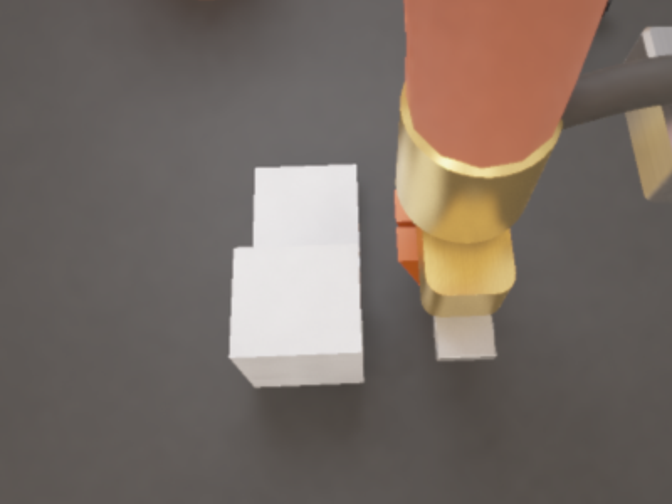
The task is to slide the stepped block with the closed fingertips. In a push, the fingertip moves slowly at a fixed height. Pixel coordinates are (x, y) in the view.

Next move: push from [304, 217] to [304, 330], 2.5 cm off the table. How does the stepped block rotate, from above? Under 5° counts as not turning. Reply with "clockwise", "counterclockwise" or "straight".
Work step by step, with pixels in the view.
In the view, it goes mostly down.
The center of mass is at [304, 293].
The push's line passes through the center of mass.
Pushing down, through the center of mass, slides it with almost no turn.
Answer: straight
